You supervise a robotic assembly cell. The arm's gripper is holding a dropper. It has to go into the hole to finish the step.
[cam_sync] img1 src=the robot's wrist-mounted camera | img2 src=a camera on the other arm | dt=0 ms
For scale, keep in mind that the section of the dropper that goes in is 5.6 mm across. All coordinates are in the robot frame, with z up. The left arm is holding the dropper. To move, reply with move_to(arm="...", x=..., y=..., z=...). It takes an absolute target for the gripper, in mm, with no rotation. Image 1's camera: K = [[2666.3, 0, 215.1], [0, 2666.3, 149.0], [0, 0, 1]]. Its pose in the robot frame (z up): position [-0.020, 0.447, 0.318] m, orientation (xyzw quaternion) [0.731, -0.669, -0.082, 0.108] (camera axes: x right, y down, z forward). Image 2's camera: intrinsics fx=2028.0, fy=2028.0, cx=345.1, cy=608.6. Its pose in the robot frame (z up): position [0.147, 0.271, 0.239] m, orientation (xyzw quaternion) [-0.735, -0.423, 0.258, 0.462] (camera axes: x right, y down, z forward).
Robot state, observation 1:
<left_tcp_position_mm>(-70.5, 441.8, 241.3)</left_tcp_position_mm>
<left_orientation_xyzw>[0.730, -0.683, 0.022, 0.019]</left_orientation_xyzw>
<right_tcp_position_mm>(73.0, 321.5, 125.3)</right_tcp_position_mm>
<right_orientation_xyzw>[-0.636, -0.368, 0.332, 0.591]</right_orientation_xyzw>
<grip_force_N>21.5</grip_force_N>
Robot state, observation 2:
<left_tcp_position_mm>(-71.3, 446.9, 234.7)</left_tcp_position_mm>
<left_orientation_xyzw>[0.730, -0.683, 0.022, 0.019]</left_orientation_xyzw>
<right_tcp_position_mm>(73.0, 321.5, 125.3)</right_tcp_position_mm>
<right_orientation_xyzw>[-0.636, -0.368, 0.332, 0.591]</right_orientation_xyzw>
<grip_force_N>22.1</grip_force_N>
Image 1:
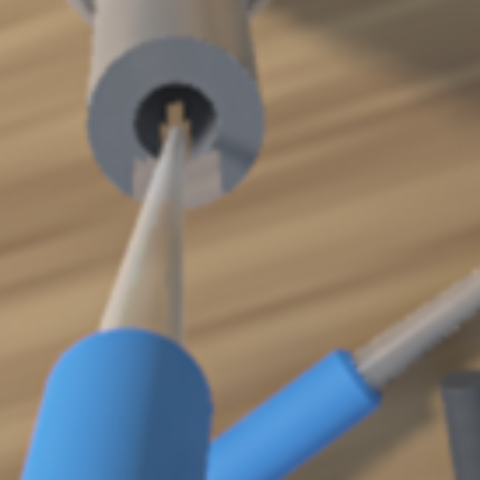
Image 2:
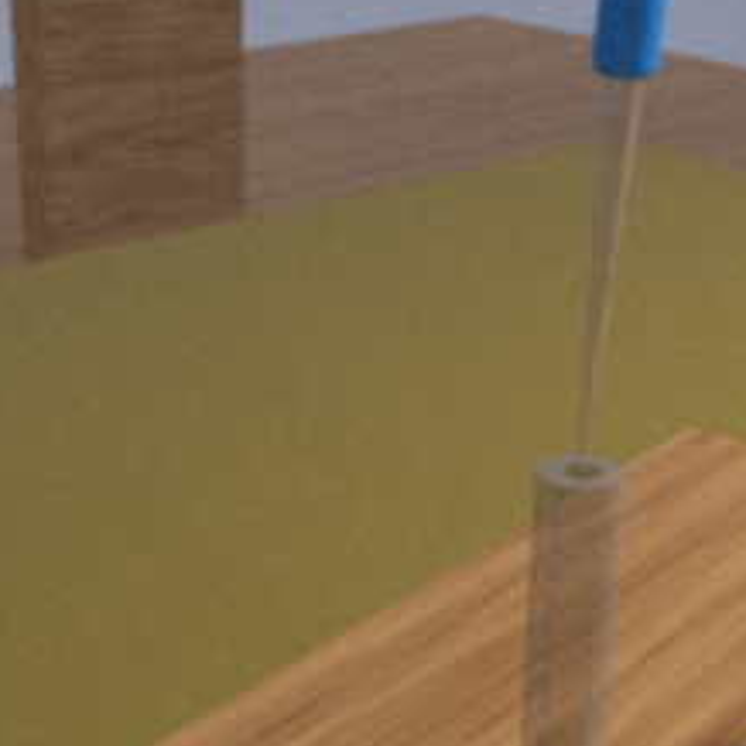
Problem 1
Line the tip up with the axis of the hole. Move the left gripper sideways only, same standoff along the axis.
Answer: move_to(arm="left", x=-71.1, y=447.0, z=234.7)

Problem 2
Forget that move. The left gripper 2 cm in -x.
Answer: move_to(arm="left", x=-91.3, y=446.9, z=234.7)

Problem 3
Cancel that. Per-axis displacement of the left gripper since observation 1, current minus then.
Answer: (-0.8, 5.1, -6.6)

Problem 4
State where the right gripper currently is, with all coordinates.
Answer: (73.0, 321.5, 125.3)
